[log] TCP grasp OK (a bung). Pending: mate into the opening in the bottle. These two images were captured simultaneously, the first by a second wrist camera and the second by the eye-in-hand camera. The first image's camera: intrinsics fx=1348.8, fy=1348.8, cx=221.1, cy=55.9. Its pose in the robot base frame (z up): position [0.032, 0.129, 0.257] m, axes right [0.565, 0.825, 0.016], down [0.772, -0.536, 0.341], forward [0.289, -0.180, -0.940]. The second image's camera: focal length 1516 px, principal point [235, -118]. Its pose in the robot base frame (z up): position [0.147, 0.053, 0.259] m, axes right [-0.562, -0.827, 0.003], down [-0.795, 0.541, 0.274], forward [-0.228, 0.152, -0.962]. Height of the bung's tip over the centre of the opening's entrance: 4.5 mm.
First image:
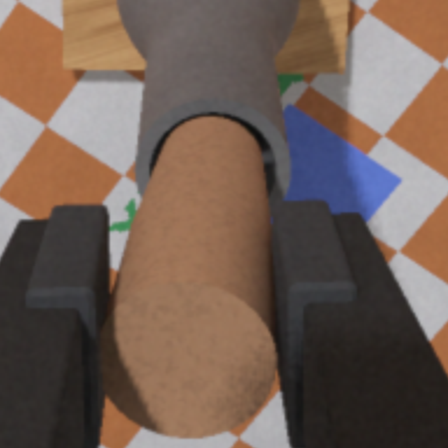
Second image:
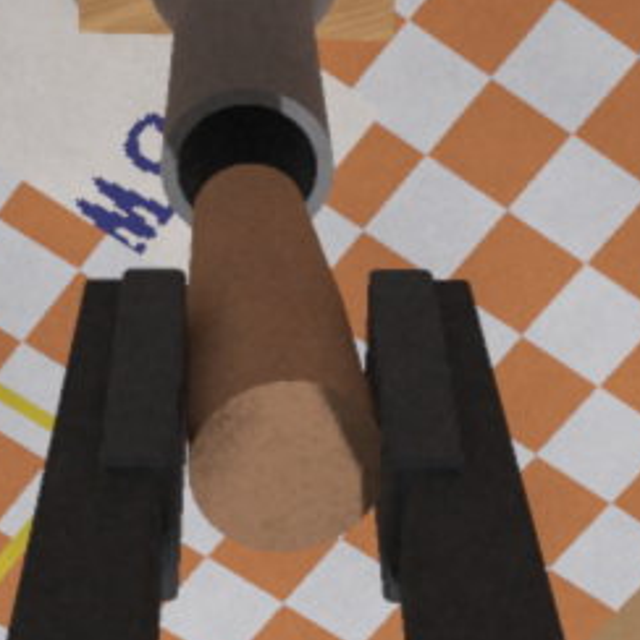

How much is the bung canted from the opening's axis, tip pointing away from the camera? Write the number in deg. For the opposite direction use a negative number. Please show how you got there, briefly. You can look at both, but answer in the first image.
Tip at [211, 163]
30 mm back along its center line: [193, 300]
If it were straight, that would be at [214, 300]
The difference has a component of 0.1 px closer to the camera
At about 9.61 px/mm, that's 0.1 / 9.61 = 0.0 mm
Its tail end leans asin(0.0 / 30) = 0° that way
So: 0

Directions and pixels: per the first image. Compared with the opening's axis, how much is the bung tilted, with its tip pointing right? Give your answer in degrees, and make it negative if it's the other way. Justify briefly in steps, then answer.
Tip at [211, 163]
30 mm back along its center line: [193, 300]
If it were straight, that would be at [214, 300]
The difference has a component of 20.8 px left
At about 10.94 px/mm, that's 20.8 / 10.94 = 1.9 mm
Its tail end leans asin(1.9 / 30) = 4° that way, so its tip points right
So: 4

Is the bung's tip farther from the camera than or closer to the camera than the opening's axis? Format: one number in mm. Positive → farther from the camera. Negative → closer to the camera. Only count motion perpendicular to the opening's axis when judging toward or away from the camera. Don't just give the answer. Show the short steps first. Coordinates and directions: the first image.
The first image: tip at [211, 163], opening at [212, 171]
The second image: tip at [249, 215], opening at [246, 168]
Let g be the gap along the axis, d the offset away from the first image's camera, and s the offset to the right in the first image
s ≈ -0.1 mm
In the first image it looks -0.8 mm out along the axis: 0.42 g + 0.91 d = -0.8
In the second image it looks 4.7 mm out along the axis: 0.45 g - 0.89 d - 0.01 s = 4.7
Solving: g = 4.6 mm, d = -3.0 mm
So: -3.0

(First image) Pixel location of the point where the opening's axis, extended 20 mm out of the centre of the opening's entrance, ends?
[214, 253]

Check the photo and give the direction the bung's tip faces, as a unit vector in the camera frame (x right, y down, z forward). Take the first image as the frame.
[0.05, -0.34, 0.94]

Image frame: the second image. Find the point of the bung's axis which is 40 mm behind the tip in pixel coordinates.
[287, 466]

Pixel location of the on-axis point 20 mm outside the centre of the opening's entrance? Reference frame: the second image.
[249, 267]

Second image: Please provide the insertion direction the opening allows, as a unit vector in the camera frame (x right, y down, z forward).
[0.00, -0.27, 0.96]

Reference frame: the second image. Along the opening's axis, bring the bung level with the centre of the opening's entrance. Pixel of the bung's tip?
[248, 194]

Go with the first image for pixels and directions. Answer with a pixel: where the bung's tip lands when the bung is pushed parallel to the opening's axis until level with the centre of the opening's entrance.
[211, 147]
